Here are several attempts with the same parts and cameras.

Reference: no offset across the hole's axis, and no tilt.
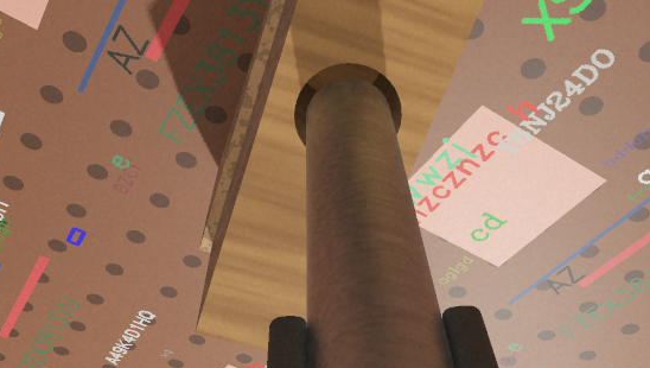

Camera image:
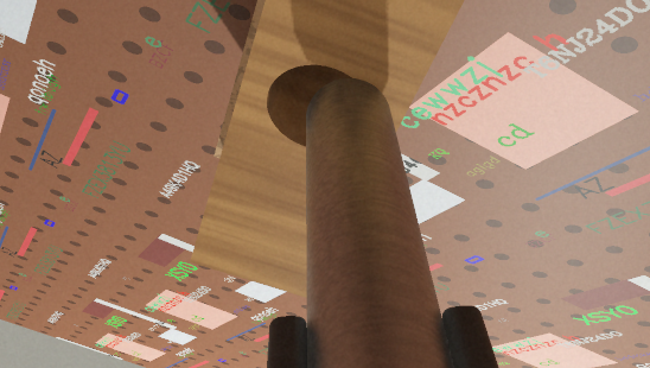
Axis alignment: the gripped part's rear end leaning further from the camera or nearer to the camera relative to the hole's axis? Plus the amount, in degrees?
nearer, 20.0°
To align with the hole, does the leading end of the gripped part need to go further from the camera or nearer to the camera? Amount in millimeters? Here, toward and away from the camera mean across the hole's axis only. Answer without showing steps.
further, 1.9 mm
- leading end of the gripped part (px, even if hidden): (348, 117)
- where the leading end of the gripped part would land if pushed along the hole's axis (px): (349, 108)
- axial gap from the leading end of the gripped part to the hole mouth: 2.6 mm

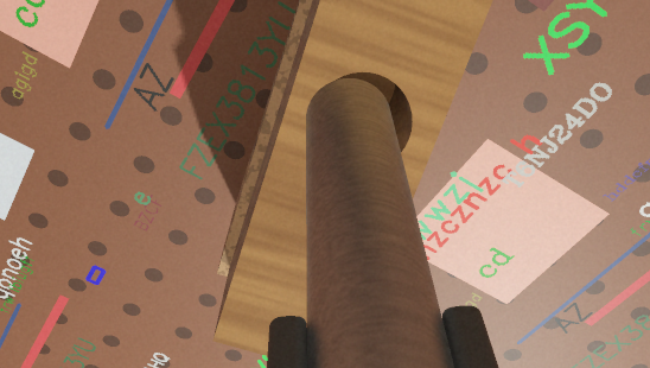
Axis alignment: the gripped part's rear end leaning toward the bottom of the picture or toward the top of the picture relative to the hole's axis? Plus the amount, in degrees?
down, 6.8°
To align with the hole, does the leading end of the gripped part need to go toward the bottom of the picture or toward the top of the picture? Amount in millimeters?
down, 4.0 mm
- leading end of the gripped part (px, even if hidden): (348, 117)
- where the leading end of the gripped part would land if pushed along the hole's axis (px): (346, 104)
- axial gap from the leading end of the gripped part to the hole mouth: 10.3 mm

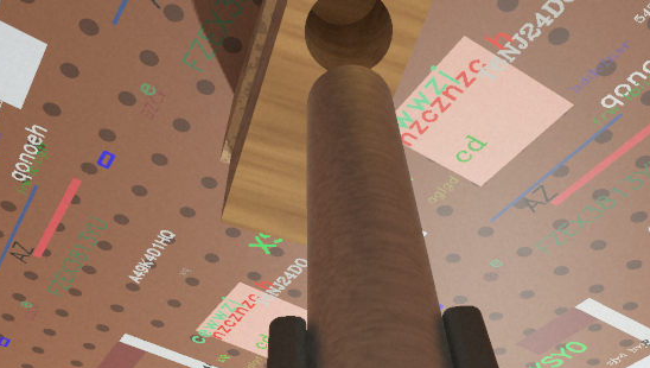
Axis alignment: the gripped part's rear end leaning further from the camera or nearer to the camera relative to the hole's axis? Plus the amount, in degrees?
0.0°
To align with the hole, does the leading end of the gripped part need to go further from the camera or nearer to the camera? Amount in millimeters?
further, 0.7 mm
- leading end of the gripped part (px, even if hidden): (349, 103)
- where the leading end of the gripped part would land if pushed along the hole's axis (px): (340, 30)
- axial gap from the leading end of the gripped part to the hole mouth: 45.2 mm

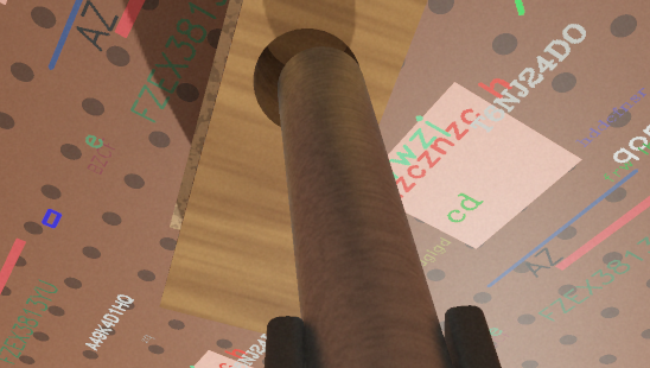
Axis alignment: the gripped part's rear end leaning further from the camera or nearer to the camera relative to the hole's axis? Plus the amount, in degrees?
further, 5.5°
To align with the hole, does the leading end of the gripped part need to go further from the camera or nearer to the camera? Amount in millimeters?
further, 0.6 mm
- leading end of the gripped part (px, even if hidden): (320, 85)
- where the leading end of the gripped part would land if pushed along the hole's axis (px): (320, 79)
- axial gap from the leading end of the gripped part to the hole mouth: 3.3 mm

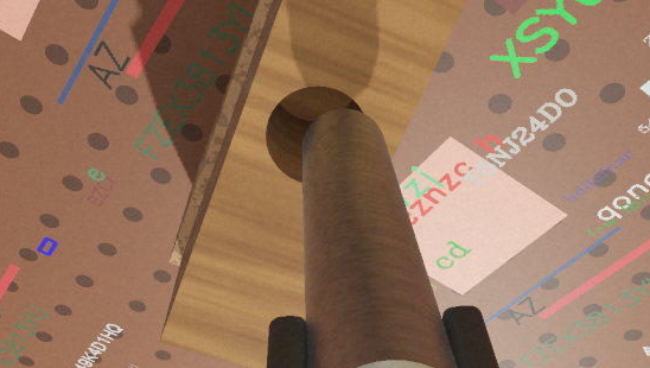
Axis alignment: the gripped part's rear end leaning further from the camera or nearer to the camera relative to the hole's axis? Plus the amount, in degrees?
nearer, 3.0°
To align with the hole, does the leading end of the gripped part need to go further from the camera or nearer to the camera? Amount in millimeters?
nearer, 0.9 mm
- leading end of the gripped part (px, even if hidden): (343, 147)
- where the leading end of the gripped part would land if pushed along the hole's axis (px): (342, 139)
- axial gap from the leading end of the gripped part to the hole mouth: 4.7 mm

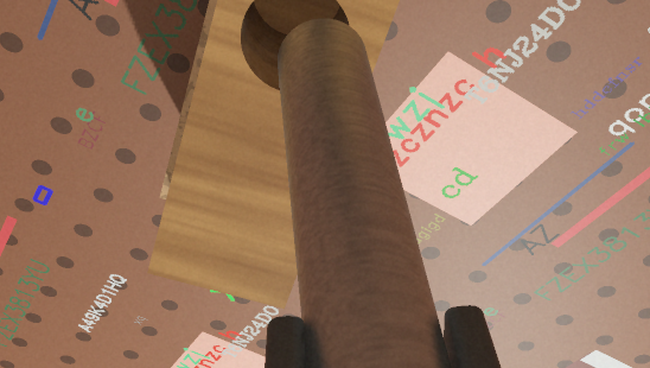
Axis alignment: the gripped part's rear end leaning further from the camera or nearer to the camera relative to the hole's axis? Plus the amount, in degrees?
further, 10.0°
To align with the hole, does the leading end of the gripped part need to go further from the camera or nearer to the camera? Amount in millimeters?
nearer, 1.6 mm
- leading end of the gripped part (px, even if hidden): (321, 57)
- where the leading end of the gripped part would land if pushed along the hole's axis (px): (321, 47)
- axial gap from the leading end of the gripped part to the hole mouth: 6.3 mm
